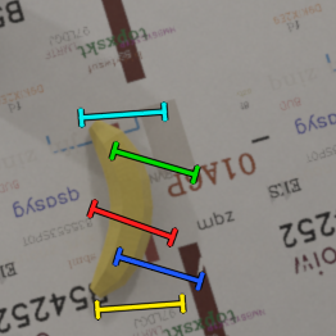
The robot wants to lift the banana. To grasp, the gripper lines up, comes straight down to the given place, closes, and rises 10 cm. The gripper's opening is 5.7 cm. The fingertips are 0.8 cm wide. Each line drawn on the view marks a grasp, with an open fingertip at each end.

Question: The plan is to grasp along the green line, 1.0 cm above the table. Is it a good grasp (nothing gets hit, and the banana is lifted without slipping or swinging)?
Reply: No.
